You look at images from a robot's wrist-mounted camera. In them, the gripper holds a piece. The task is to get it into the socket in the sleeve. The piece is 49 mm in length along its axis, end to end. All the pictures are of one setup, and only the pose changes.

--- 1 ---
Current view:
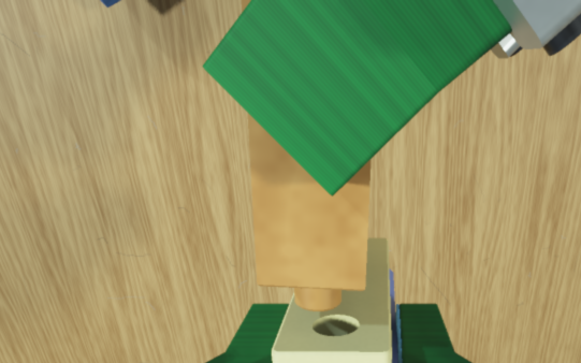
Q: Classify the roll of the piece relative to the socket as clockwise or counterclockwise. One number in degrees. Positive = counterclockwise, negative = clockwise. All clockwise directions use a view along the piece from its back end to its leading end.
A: 1

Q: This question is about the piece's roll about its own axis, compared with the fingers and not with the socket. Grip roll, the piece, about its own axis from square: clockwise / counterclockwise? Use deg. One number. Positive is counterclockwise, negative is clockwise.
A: 0

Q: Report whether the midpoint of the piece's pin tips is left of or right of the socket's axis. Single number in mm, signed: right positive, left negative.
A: -3.3

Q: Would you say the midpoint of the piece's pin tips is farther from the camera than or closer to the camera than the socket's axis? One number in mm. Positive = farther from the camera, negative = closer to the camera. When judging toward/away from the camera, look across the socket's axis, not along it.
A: 1.3

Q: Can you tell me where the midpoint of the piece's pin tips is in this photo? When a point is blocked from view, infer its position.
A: [327, 264]

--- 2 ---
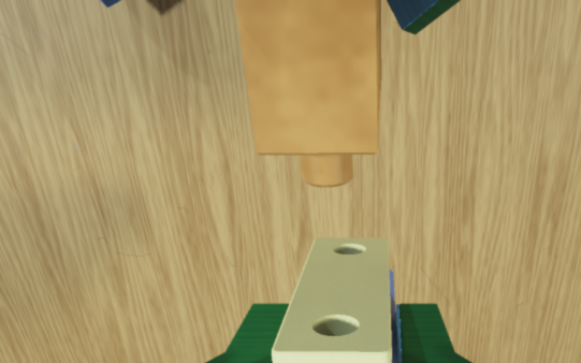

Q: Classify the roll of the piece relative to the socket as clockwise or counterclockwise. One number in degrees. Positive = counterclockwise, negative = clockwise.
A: 0

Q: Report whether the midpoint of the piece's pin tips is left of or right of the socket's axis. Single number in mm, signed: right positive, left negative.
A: -0.1

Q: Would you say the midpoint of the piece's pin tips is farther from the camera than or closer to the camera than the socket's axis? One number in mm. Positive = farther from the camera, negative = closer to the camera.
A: 2.5

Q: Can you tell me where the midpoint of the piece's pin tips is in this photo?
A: [338, 144]

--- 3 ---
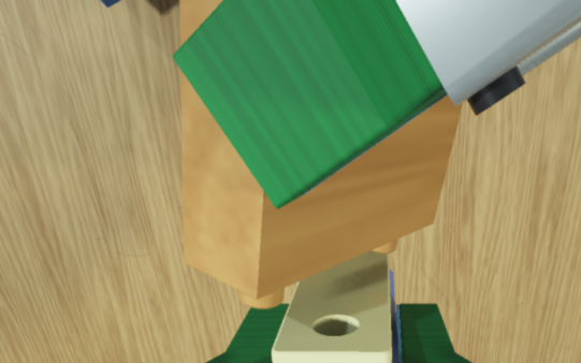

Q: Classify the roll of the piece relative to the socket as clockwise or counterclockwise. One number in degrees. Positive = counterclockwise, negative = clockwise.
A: -32

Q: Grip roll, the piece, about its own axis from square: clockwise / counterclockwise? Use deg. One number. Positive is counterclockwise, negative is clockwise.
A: -19

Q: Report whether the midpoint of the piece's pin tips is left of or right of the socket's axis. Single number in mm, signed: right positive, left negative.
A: -3.1

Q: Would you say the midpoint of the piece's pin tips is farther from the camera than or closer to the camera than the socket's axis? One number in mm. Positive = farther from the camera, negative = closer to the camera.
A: 1.9

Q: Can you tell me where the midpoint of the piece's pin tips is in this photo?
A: [329, 269]

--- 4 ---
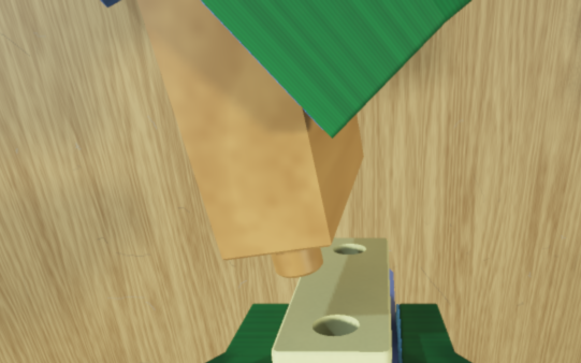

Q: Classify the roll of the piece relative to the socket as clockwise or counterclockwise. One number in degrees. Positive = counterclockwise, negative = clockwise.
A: -3

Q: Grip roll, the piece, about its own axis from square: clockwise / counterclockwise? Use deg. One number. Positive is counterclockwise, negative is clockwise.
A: -15

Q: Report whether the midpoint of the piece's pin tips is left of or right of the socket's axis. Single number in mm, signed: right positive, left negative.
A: -4.7

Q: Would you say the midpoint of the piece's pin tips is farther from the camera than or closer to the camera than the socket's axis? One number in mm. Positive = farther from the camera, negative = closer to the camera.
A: 0.6

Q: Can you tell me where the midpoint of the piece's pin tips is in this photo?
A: [319, 229]

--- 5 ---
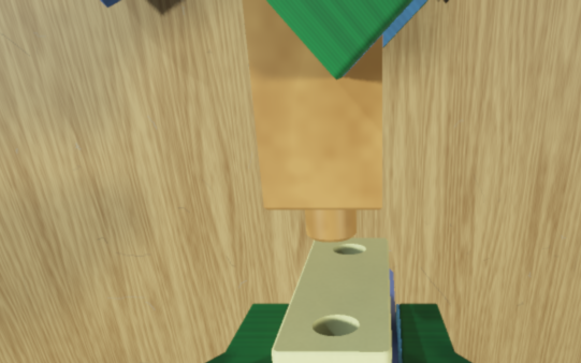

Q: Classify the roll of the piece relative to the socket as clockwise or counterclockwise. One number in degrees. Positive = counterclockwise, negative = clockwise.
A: 0

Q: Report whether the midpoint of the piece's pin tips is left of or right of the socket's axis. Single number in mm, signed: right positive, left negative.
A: 0.0

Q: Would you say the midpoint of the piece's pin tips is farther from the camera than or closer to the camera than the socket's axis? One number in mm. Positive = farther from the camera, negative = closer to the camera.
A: 0.0

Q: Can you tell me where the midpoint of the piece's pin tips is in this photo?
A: [341, 204]
